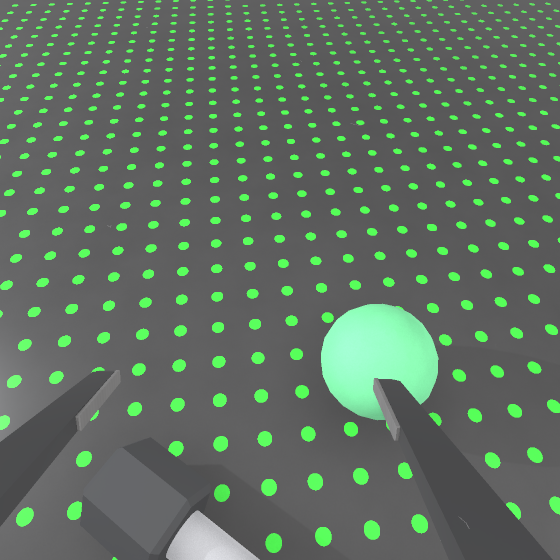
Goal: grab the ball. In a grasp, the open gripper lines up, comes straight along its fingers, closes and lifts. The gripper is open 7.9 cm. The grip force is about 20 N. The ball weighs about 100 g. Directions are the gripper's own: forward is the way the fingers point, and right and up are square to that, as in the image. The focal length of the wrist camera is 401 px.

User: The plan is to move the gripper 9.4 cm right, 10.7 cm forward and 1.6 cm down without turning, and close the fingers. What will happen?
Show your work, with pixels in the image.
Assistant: Open fingertips: (357, 317) and (493, 321)
Their height above the table: 6.0 cm
Way in: a finger hits the ball at (359, 325).
Answer: A finger hits the ball on the way in.

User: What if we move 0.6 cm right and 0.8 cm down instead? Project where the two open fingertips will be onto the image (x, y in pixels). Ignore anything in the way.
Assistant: (139, 399) and (388, 407)

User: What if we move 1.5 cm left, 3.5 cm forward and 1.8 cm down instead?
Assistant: (120, 373) and (313, 379)

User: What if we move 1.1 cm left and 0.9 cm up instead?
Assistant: (84, 347) and (341, 355)

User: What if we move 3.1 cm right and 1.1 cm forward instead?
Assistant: (225, 363) and (458, 370)

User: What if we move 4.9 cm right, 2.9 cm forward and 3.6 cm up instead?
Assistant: (280, 249) and (500, 256)

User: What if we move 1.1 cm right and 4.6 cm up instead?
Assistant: (148, 231) and (425, 239)

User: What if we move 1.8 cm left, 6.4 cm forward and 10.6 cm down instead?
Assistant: (147, 499) and (296, 504)

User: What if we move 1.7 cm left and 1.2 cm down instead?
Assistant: (70, 407) and (317, 414)
